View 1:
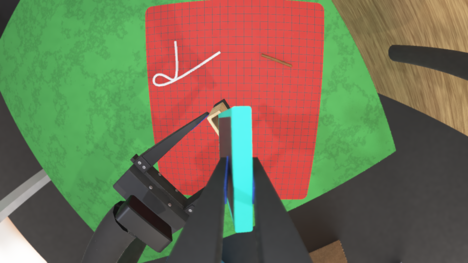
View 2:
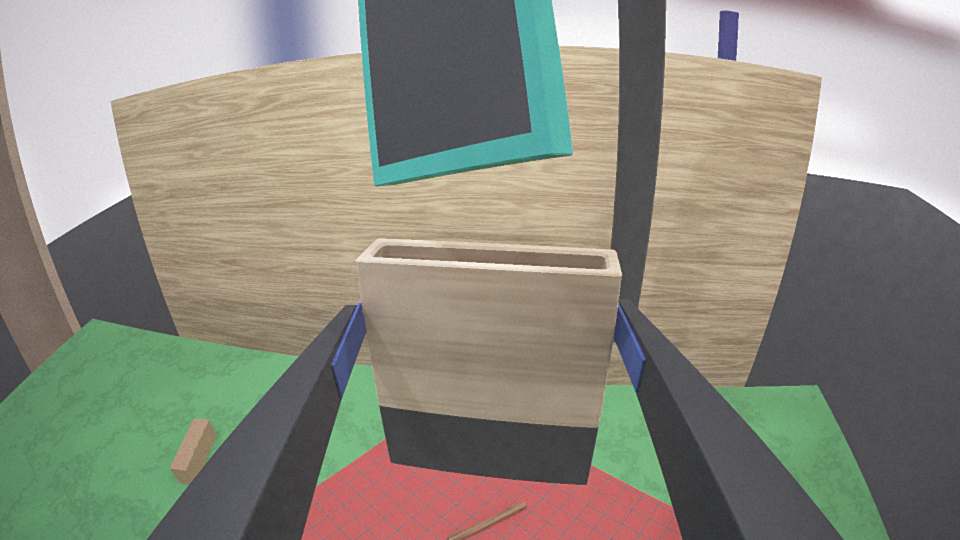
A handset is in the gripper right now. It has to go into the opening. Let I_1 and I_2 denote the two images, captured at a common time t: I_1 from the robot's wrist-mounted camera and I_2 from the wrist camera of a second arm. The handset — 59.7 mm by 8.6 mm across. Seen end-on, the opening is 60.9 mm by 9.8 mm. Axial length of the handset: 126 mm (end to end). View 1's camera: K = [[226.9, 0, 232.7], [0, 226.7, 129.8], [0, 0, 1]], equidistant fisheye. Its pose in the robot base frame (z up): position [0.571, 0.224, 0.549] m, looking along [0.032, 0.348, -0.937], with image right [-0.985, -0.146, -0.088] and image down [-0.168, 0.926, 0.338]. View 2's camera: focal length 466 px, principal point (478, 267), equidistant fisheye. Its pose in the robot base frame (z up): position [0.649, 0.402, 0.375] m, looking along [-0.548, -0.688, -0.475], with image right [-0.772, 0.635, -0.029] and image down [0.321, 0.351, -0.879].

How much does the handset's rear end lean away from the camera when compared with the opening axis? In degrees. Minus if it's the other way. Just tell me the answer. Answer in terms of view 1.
-16

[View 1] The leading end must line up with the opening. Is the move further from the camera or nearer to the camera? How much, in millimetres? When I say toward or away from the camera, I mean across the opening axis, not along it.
further, 3.2 mm

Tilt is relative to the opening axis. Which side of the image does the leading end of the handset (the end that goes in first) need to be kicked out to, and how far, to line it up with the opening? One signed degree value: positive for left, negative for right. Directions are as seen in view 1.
-6°

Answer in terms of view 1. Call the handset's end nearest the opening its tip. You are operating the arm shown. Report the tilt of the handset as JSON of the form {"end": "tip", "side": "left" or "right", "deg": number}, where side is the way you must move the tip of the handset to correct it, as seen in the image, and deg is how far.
{"end": "tip", "side": "right", "deg": 6}

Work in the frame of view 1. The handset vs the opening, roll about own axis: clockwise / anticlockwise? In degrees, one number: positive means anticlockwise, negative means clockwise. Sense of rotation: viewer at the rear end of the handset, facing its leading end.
-31

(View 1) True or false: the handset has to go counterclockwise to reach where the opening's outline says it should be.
True.
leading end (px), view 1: (223, 143)
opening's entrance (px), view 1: (229, 139)
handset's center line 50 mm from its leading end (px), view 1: (227, 150)
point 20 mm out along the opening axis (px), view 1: (229, 146)
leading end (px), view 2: (458, 171)
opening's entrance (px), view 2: (487, 254)
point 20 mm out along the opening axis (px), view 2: (486, 178)
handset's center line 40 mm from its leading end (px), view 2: (441, 16)
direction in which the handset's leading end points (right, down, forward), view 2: [0.11, 0.98, 0.14]
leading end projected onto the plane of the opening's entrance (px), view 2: (461, 256)
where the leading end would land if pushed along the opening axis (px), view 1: (224, 136)

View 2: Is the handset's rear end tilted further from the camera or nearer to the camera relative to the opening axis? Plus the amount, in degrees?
further, 16°
